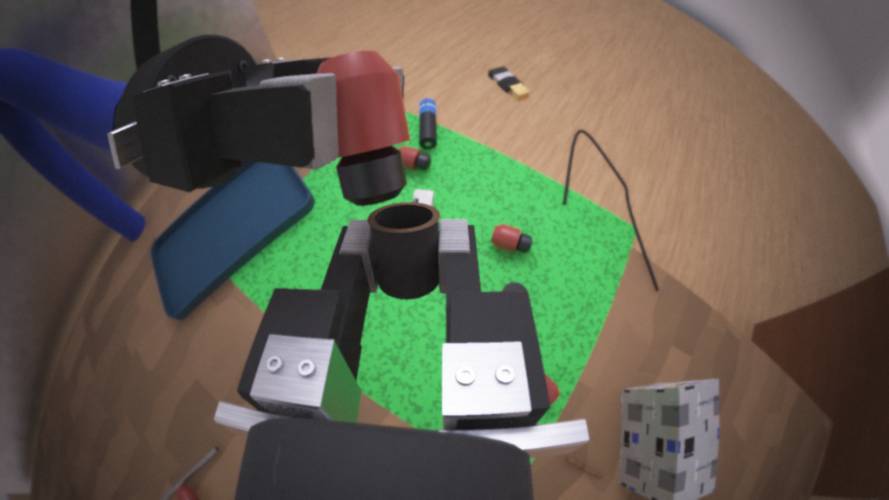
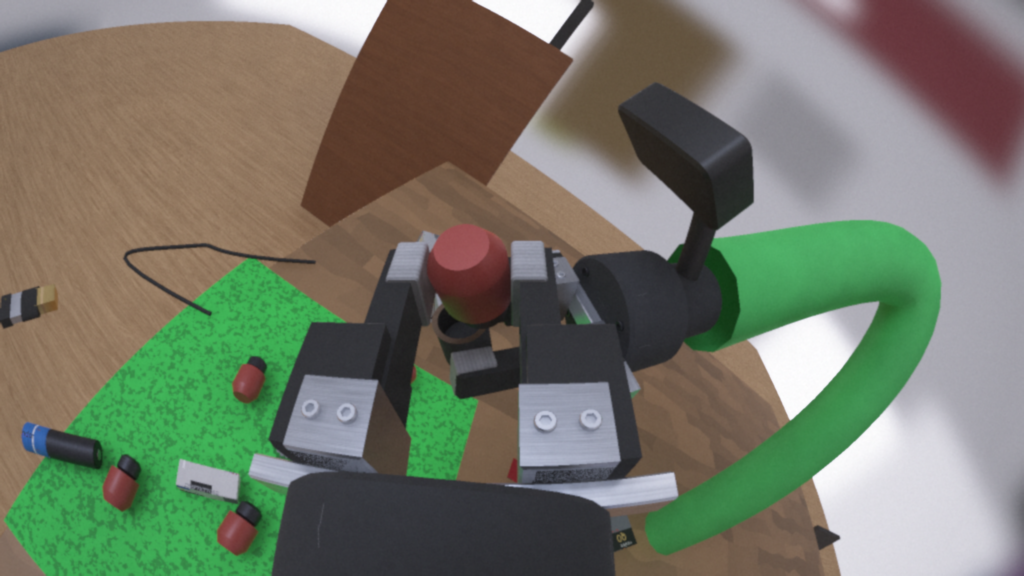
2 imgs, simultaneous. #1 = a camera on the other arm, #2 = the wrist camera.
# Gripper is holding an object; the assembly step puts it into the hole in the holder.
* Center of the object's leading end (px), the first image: (377, 198)
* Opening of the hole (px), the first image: (403, 215)
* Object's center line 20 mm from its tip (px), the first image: (361, 127)
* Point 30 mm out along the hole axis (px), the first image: (397, 118)
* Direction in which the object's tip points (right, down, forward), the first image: [0.16, 0.90, 0.40]
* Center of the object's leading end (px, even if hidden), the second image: (484, 309)
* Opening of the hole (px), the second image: (460, 319)
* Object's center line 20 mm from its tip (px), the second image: (473, 281)
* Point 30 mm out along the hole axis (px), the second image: (447, 265)
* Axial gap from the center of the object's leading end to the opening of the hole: 9.4 mm
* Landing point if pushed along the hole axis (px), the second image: (486, 324)
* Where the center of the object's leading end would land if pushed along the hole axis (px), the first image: (380, 229)
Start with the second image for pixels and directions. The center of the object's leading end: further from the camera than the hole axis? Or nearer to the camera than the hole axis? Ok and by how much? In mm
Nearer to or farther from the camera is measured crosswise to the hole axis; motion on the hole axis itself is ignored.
4.8 mm nearer
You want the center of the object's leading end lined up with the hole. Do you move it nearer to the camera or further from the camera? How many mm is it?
4.8 mm further
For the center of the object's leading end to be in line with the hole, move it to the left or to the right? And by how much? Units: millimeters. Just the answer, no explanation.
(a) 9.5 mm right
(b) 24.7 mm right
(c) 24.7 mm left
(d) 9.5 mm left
d
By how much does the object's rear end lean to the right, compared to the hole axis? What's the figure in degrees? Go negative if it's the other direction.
-6
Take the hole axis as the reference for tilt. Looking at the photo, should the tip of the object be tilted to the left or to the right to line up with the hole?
To the left.
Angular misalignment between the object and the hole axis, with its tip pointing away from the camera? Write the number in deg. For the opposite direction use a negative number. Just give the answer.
9
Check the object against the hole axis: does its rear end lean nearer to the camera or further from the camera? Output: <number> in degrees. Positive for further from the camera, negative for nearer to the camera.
-9
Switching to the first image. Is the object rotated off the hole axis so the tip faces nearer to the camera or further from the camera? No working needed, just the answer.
Nearer
